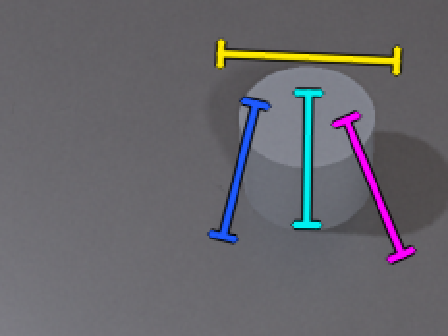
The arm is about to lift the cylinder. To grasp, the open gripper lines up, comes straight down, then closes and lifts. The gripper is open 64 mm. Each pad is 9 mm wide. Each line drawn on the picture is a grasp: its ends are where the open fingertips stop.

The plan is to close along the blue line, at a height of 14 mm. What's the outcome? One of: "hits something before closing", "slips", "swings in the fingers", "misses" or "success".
slips
